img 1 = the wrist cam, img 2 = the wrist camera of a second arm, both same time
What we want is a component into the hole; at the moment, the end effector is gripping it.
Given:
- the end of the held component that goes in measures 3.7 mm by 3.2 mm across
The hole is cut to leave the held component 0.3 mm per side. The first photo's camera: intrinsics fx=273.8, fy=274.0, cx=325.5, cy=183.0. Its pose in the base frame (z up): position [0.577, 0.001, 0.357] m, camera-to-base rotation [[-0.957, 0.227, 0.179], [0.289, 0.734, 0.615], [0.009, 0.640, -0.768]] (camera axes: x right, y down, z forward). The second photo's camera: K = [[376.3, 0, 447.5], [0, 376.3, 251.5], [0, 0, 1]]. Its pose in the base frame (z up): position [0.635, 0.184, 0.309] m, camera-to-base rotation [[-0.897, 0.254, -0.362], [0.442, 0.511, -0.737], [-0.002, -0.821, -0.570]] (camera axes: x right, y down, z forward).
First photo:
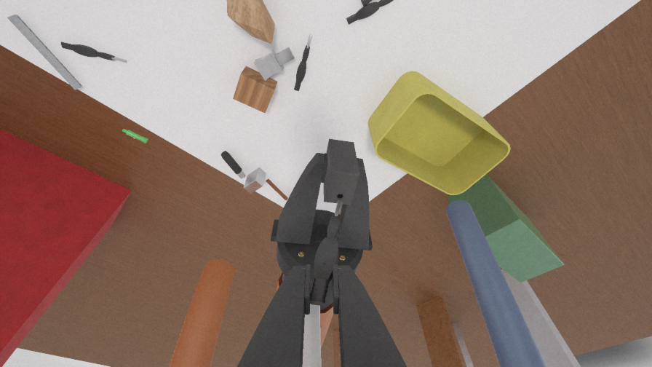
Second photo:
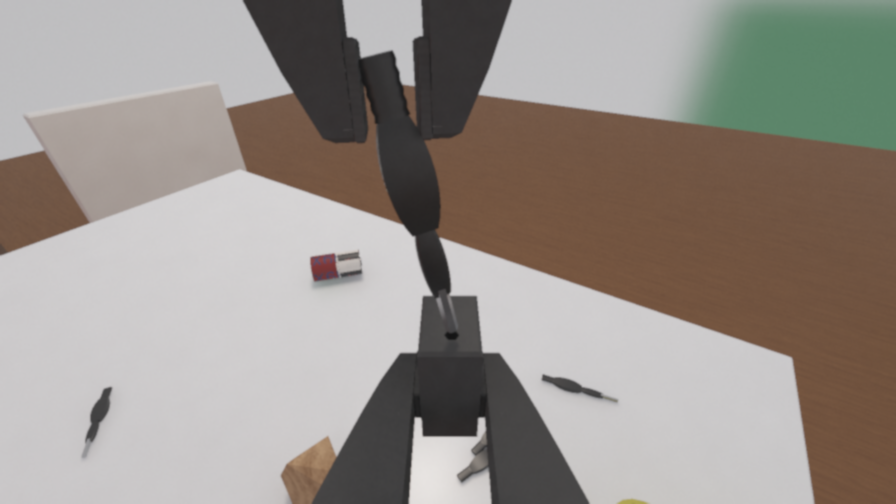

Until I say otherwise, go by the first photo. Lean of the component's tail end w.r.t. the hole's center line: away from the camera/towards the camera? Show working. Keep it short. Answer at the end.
Leading end at (340, 202)
50 mm back along its center line: (324, 267)
If it were straight, that would be at (345, 271)
The difference has a component of 3.4 px towards the camera
At about 1.22 px/mm, that's 3.4 / 1.22 = 2.8 mm
Its tail end leans asin(2.8 / 50) = 3° that way, so its leading end points away from the camera
Answer: towards

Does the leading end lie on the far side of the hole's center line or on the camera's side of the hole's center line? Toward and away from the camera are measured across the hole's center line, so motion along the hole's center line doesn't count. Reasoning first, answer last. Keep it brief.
The first photo: leading end at (340, 202), hole at (340, 196)
The second photo: leading end at (452, 328), hole at (451, 335)
Let g be the gap along the axis, d the offset away from the first photo's camera, and s the offset to the right in the first photo
s ≈ -0.3 mm
In the first photo it looks 3.6 mm out along the axis: 0.66 g + 0.75 d = 3.6
In the second photo it looks 1.7 mm out along the axis: 0.7 g - 0.69 d + 0.19 s = 1.7
Solving: g = 3.9 mm, d = 1.4 mm
Answer: far side

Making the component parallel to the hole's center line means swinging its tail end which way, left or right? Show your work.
Leading end at (340, 202)
50 mm back along its center line: (324, 267)
If it were straight, that would be at (345, 271)
The difference has a component of 20.5 px left
At about 2.06 px/mm, that's 20.5 / 2.06 = 10.0 mm
Its tail end leans asin(10.0 / 50) = 12° that way, so its leading end points right
Answer: right

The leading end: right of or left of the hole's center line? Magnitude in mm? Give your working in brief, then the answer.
Leading end at (340, 202), hole at (340, 196)
Gap along the axis ≈ 3.9 mm
Pushed straight in, it lands at (339, 197)
Its miss has a component of 0.5 px left
Scale that way ≈ 1.57 px/mm
Offset = 0.5 / 1.57 = 0.3 mm
Answer: left, 0.3 mm

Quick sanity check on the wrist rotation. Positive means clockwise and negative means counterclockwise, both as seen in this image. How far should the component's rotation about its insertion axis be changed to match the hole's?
16°

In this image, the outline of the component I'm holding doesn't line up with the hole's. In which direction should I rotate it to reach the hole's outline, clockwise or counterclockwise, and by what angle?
Clockwise, 16°.

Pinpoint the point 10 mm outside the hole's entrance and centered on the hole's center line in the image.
(341, 207)

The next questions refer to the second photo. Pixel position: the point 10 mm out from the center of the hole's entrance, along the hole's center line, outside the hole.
(451, 308)

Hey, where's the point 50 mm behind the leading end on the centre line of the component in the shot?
(403, 155)

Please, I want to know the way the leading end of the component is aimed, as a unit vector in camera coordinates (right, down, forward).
[0.21, 0.82, 0.53]

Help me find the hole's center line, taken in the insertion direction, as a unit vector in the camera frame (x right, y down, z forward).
[0.00, 0.84, 0.55]

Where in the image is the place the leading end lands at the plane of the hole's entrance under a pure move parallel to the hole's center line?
(451, 338)
